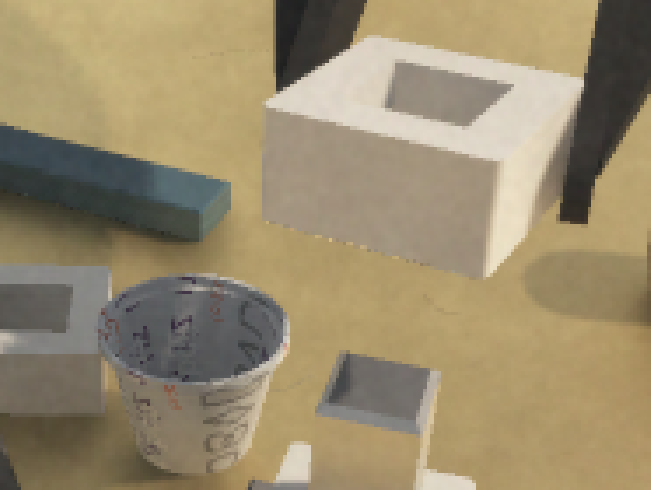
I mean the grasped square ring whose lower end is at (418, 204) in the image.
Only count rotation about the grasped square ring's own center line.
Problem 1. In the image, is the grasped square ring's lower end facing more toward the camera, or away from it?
Away
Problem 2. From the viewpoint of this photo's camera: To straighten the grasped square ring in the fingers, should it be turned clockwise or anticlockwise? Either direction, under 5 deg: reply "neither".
Anticlockwise
